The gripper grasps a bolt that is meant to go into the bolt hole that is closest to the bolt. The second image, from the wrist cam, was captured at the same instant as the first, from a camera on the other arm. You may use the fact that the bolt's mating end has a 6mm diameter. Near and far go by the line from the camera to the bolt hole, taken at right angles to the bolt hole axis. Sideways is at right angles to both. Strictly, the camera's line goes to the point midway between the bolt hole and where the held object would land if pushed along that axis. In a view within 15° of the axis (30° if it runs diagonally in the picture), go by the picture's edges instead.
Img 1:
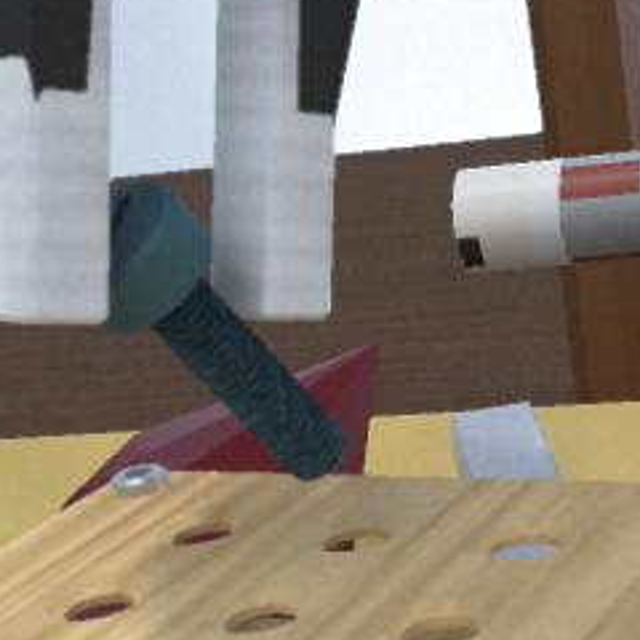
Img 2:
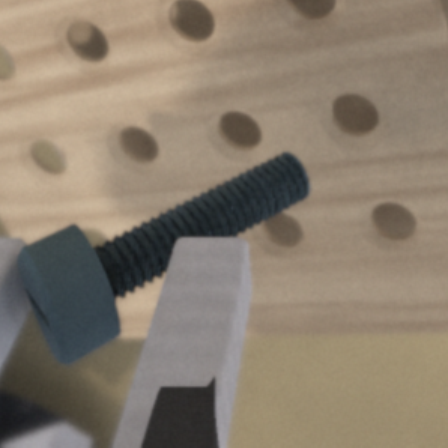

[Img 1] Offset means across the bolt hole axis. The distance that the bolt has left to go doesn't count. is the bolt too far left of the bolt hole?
yes
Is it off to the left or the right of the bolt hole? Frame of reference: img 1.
left
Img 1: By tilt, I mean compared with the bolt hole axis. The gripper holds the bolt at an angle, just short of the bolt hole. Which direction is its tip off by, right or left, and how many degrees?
Right, 26 degrees
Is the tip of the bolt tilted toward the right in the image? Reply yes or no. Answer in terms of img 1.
yes
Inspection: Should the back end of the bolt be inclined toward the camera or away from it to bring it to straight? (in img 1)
The back end should be inclined 24° away from the camera.
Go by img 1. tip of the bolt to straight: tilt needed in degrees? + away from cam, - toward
-24°
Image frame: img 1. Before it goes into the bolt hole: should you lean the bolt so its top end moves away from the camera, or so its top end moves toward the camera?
away
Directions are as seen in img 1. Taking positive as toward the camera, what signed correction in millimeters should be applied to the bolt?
-4.4 mm
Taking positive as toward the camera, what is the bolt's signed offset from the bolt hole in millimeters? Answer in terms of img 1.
+4.4 mm
